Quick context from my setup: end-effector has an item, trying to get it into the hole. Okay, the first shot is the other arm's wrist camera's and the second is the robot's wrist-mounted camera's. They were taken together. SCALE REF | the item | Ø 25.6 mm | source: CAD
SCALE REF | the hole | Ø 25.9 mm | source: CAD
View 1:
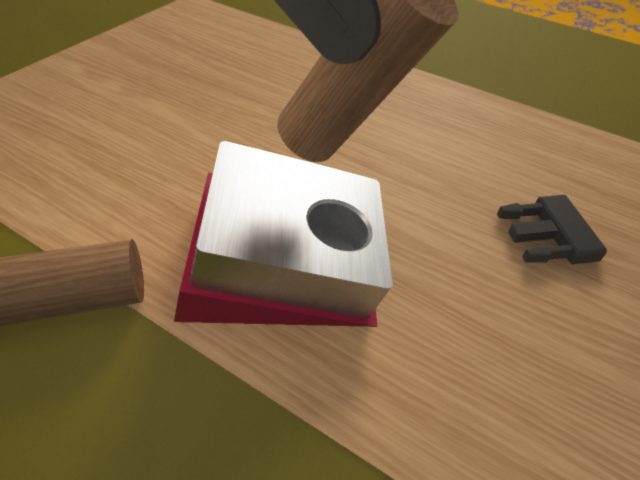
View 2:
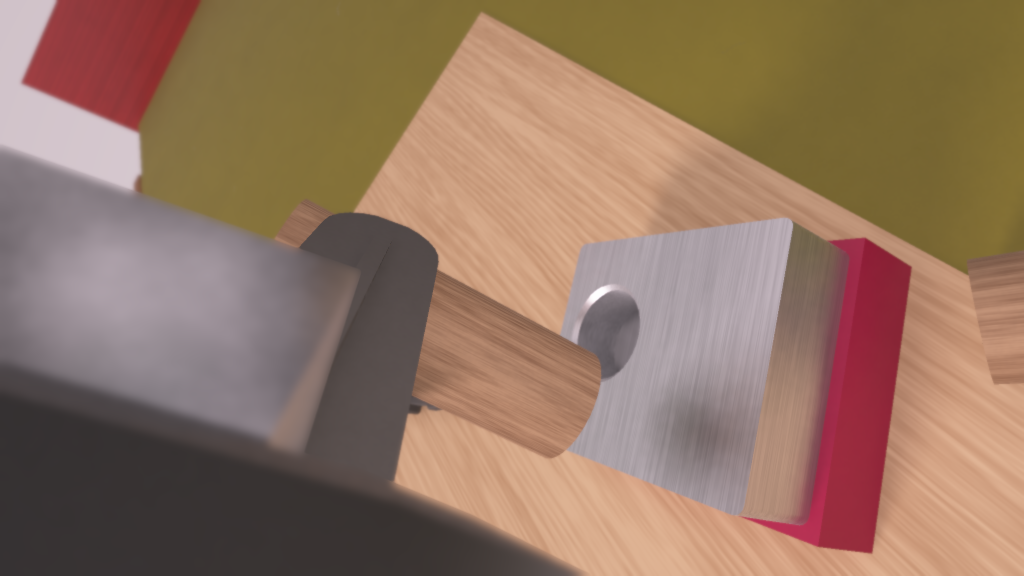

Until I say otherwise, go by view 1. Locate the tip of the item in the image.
[307, 134]
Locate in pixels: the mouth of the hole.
[339, 224]
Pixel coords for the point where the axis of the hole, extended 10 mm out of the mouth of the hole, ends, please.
[348, 206]
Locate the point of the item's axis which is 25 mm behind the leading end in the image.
[341, 92]
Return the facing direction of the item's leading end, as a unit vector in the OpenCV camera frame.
[-0.50, 0.42, 0.76]
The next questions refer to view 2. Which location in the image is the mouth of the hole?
[603, 332]
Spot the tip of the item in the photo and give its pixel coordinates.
[566, 403]
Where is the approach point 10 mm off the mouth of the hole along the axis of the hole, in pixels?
[575, 323]
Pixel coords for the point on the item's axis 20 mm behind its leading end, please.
[490, 365]
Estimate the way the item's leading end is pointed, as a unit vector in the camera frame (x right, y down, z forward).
[0.85, 0.47, 0.25]
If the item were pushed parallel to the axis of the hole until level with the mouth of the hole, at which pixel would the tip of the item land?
[640, 421]
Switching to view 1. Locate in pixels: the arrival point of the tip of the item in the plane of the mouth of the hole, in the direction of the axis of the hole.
[291, 177]
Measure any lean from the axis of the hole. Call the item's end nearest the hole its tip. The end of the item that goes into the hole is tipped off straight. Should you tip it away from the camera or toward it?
toward
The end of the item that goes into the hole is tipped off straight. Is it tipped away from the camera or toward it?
away
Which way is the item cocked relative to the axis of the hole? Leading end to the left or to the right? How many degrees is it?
15° left
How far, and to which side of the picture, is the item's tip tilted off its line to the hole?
15° to the left
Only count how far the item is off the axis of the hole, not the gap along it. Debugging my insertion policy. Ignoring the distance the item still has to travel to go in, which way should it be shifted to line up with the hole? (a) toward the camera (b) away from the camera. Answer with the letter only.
a
